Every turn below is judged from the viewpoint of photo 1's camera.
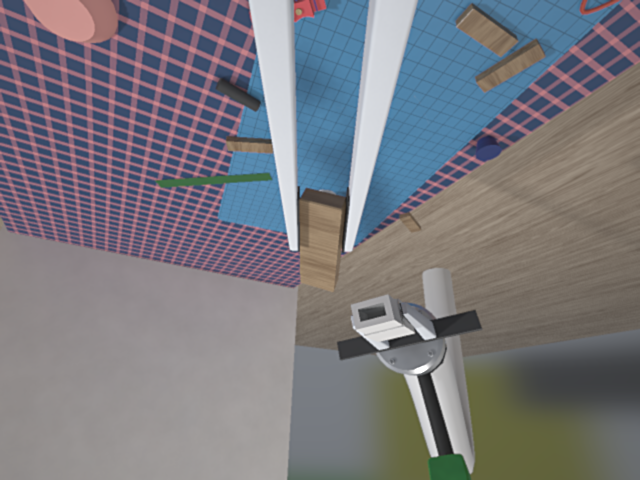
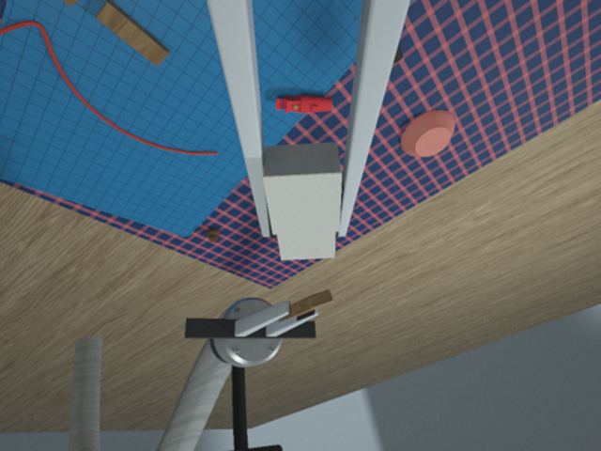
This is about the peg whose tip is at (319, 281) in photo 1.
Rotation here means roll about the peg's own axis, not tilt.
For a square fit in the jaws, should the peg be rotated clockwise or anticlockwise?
Anticlockwise
